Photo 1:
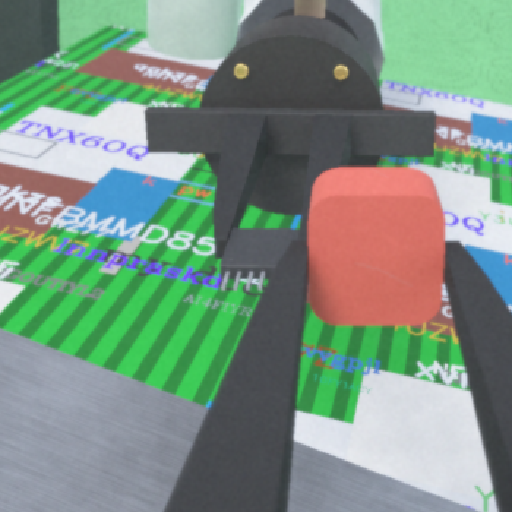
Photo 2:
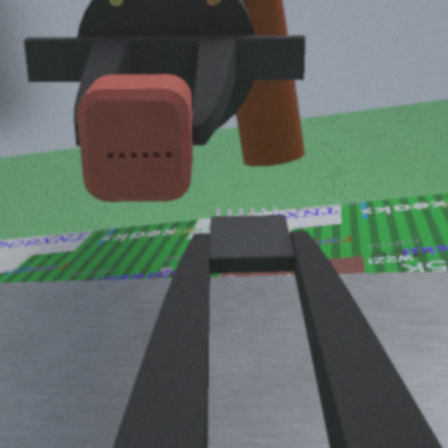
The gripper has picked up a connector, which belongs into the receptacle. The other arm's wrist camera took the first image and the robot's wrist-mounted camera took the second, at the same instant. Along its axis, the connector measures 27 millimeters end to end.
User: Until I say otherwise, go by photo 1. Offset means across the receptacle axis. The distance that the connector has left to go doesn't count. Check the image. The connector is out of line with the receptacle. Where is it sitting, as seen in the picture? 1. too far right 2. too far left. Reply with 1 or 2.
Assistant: 2
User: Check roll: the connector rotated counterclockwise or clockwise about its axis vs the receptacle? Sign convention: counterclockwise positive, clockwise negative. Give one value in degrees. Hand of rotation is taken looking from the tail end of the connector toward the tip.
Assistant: 0.8
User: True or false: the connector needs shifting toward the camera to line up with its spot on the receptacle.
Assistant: True
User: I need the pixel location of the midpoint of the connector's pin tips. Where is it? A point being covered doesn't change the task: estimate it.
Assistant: (253, 288)
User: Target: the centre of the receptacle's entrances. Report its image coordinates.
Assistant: (367, 231)
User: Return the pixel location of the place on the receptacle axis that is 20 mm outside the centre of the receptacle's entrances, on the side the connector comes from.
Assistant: (365, 194)
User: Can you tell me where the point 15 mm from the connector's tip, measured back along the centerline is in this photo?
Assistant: (261, 256)
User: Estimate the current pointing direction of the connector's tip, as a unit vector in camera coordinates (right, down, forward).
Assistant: [0.00, 0.34, -0.94]
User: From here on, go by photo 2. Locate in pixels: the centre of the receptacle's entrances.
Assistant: (139, 155)
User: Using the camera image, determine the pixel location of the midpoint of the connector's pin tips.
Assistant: (246, 209)
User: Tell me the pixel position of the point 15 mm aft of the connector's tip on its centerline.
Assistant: (249, 238)
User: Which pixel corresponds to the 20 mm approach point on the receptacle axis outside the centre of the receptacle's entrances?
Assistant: (128, 189)
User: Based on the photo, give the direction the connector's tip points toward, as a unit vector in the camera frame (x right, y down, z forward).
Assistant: [-0.02, -0.37, 0.93]
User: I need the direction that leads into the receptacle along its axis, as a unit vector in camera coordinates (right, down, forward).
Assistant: [-0.02, -0.37, 0.93]
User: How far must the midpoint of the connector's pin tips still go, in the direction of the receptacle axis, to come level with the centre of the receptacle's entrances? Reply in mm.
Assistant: 0 mm
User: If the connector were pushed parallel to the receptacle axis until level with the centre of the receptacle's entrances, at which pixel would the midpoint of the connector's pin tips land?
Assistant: (246, 209)
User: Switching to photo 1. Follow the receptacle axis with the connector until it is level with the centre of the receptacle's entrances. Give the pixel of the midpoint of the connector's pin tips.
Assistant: (253, 289)
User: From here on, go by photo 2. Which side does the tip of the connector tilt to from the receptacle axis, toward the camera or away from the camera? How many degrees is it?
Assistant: 0.0°
